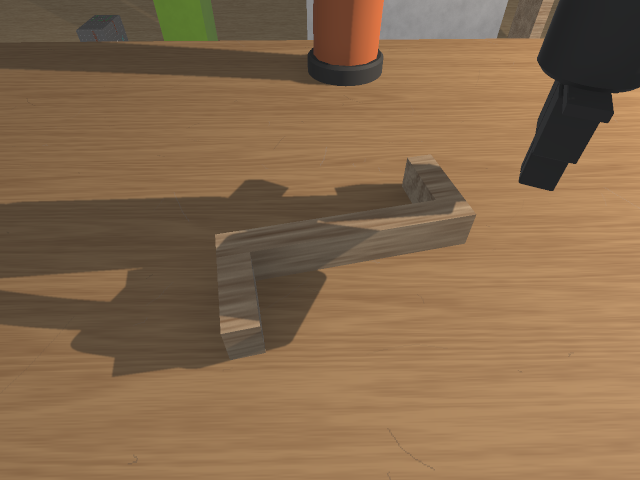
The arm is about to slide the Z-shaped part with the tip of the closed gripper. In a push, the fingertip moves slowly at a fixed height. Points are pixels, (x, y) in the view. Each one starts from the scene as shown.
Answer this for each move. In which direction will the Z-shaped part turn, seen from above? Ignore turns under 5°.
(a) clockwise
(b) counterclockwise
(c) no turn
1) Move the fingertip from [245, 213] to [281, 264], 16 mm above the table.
b
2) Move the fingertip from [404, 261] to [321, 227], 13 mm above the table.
b
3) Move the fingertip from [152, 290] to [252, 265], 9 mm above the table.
c
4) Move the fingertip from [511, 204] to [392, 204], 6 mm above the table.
b
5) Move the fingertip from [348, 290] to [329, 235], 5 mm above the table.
a
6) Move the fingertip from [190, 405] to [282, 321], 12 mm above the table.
c
